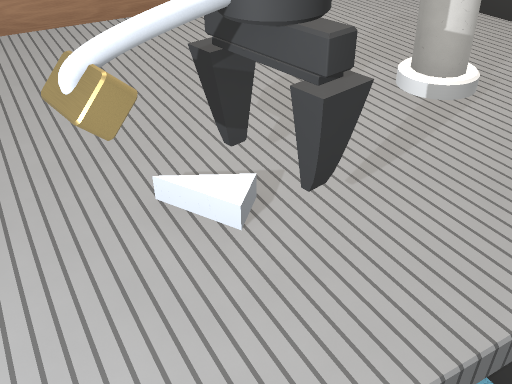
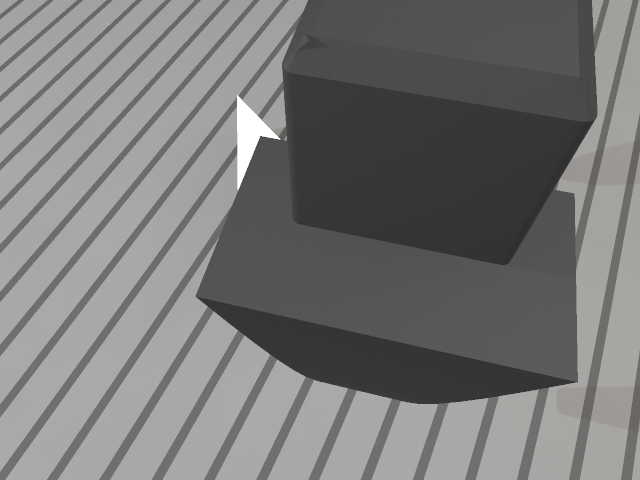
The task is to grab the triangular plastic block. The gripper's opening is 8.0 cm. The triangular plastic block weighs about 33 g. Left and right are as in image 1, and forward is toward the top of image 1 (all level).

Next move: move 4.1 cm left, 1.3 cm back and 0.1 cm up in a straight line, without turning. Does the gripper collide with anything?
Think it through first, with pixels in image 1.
Path of the gripper's tip: [271, 162] to [215, 171]
Height above the table: 3.1 cm to 3.2 cm
Nothing is in the way.
Answer: No.
